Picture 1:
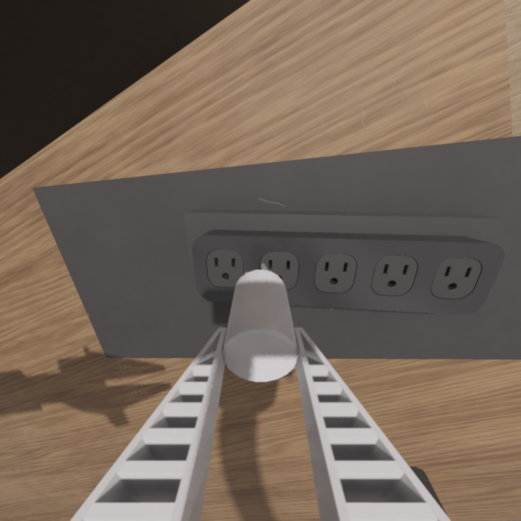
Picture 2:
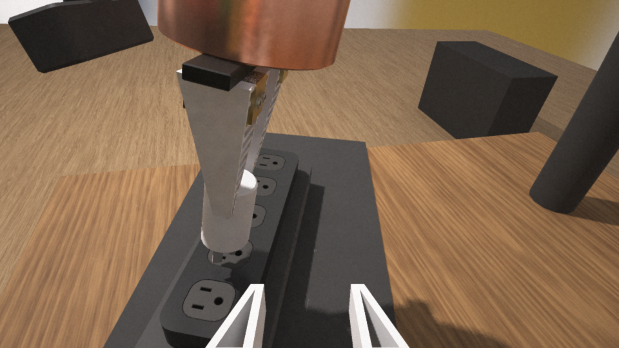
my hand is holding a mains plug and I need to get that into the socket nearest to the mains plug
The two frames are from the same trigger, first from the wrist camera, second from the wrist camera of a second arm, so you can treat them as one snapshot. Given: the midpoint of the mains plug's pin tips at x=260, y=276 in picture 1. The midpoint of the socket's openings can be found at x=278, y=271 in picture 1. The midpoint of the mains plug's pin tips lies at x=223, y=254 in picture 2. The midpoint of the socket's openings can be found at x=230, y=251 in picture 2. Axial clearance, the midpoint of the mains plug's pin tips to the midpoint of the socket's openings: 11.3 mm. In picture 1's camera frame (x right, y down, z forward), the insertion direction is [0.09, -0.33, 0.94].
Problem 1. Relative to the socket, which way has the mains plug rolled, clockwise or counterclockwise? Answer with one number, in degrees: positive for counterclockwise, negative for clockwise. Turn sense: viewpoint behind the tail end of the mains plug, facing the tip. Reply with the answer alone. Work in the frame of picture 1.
30
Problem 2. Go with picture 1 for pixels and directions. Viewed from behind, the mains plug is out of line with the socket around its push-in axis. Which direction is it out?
Counterclockwise
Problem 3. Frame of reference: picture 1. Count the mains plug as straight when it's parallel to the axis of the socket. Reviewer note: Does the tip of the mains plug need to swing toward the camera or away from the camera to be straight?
The tip needs to swing 7° away from the camera.
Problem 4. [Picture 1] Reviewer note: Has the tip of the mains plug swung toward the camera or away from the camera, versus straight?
The tip has swung 7° toward the camera.
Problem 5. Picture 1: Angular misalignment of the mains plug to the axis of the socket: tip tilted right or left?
left
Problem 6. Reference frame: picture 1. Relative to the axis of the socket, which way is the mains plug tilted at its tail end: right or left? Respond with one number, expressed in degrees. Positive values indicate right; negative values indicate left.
6
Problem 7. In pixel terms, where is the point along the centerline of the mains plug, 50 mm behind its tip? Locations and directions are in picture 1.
x=260, y=335
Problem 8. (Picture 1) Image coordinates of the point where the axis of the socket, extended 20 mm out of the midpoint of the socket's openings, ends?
x=278, y=283
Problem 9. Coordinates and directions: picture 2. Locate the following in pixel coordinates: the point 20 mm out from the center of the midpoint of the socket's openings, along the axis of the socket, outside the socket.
x=229, y=232
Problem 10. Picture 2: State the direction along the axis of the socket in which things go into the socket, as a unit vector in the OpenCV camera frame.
[-0.08, 0.81, 0.58]
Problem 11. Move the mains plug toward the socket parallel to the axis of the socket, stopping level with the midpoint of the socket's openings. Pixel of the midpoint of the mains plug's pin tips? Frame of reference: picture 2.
x=224, y=264
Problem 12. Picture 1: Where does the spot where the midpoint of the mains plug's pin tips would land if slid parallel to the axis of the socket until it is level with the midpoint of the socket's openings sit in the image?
x=261, y=270
